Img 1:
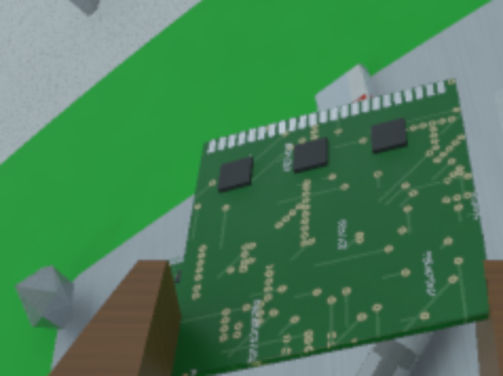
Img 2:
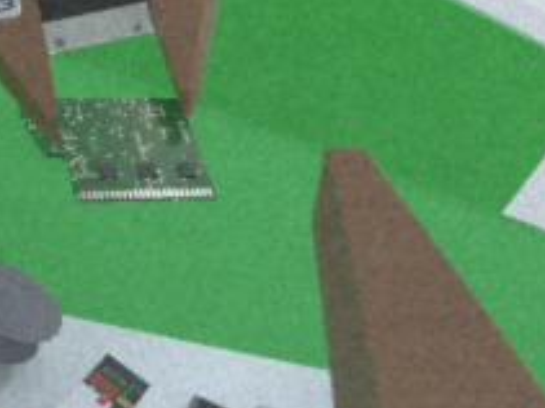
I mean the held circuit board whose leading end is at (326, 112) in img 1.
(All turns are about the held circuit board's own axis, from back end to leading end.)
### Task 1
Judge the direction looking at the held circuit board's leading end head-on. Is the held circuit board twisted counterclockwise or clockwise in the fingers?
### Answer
Clockwise

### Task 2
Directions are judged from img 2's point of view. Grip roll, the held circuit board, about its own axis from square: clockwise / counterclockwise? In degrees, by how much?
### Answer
16° clockwise
